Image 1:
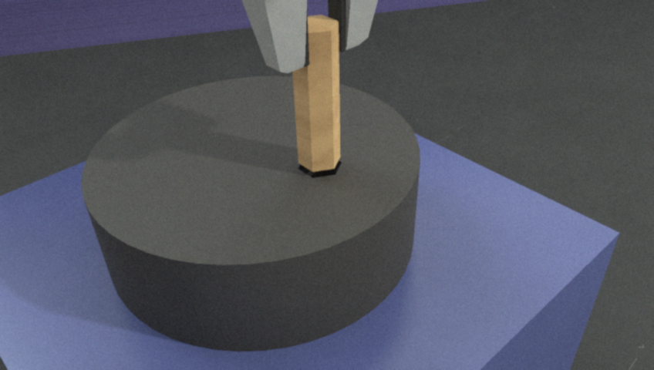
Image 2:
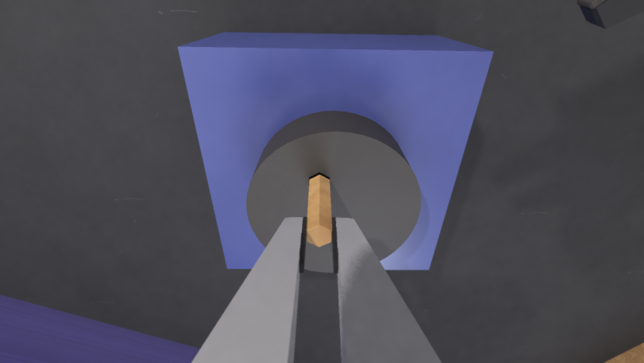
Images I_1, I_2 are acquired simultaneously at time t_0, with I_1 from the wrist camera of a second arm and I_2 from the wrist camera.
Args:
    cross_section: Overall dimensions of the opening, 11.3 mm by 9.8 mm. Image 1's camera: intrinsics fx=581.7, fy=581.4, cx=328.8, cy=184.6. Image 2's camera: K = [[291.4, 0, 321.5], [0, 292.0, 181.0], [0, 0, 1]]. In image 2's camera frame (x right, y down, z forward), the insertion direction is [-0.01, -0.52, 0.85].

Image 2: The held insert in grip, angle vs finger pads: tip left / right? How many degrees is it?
0°
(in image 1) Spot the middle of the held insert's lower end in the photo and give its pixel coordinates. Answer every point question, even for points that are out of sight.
(319, 160)
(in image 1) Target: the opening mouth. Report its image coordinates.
(319, 165)
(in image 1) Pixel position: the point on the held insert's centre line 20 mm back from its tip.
(316, 88)
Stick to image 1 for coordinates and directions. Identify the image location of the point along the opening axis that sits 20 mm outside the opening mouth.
(317, 93)
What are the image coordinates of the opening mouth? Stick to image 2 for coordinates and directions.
(319, 182)
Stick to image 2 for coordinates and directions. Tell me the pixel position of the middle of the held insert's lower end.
(319, 184)
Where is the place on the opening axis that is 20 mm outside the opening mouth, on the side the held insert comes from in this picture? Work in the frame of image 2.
(319, 208)
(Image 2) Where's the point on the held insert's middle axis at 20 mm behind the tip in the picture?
(319, 210)
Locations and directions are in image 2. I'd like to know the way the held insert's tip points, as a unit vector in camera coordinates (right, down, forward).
[0.00, -0.52, 0.85]
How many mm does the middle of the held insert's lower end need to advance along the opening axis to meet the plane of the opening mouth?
1.5 mm
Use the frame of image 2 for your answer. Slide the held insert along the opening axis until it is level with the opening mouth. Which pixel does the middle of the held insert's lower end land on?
(319, 182)
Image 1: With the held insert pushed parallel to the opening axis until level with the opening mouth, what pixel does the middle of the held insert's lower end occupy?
(319, 165)
